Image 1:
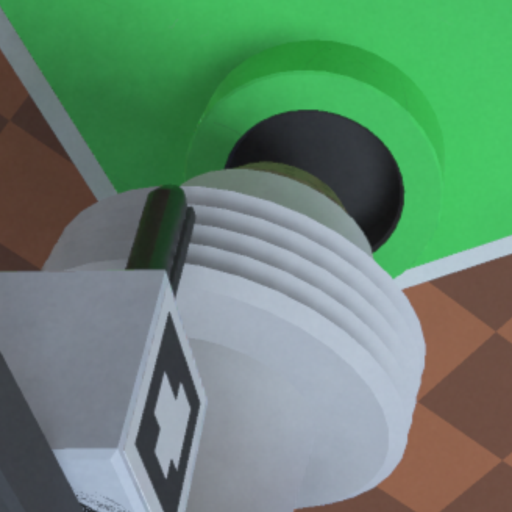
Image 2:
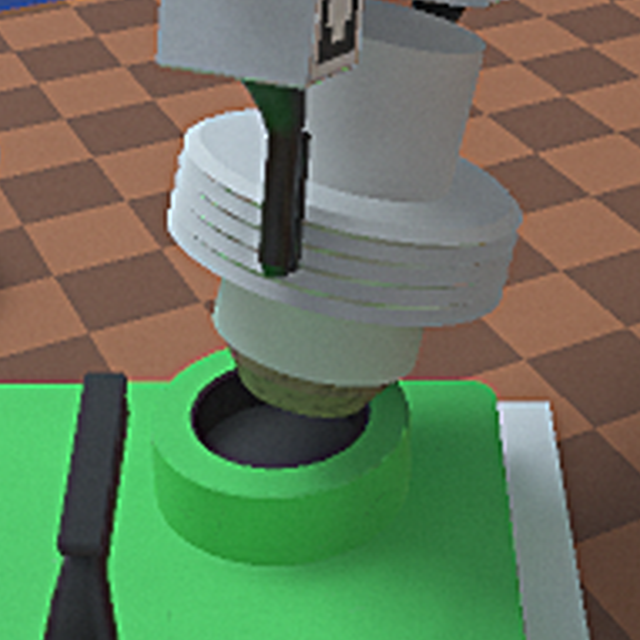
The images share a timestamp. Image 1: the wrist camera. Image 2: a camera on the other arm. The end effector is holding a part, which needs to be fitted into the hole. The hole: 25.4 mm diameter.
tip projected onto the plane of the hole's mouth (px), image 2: x=304, y=416
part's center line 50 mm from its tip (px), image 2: x=382, y=56
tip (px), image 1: x=282, y=211
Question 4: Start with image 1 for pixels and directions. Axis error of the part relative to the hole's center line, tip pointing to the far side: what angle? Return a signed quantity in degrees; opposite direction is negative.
-17
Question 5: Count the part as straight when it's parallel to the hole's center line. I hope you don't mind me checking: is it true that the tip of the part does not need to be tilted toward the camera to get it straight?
Yes
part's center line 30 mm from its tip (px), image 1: x=216, y=382
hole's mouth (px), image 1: x=313, y=192
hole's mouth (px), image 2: x=280, y=411
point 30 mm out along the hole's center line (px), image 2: x=274, y=231
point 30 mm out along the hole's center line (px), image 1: x=284, y=312
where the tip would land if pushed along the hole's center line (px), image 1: x=288, y=193
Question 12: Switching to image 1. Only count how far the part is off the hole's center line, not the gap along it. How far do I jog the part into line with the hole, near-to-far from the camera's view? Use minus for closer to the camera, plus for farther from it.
-1 mm
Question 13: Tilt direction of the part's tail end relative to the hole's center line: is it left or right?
left
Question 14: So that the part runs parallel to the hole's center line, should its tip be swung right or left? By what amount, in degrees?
left, 4 deg
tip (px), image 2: x=303, y=384
